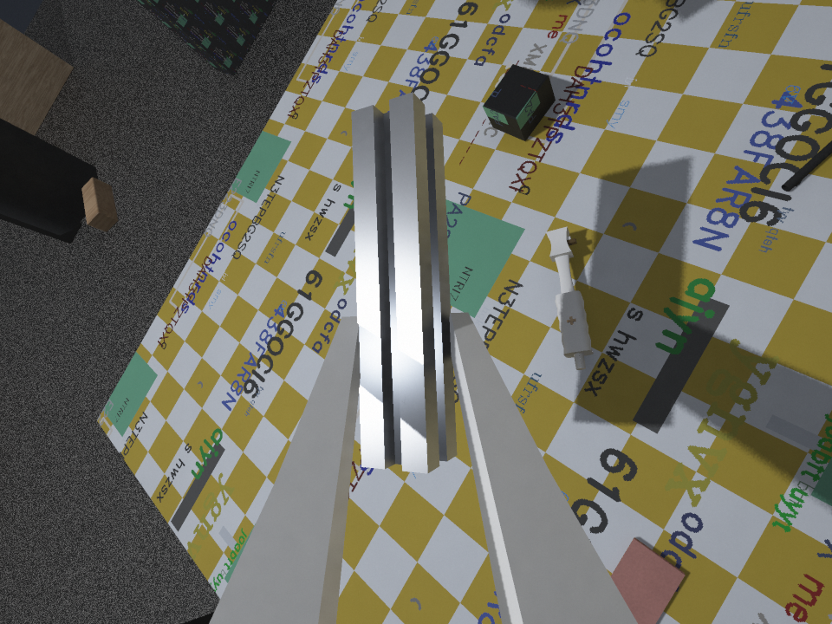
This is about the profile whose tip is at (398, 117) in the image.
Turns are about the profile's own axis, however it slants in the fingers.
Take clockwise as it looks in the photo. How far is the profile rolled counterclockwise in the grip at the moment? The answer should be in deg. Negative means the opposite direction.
28

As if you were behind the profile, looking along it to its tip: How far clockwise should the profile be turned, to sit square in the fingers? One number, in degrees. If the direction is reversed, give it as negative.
28

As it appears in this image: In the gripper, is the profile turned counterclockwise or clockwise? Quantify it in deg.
28° counterclockwise

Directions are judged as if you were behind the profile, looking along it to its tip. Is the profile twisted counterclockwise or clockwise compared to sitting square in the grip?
Counterclockwise
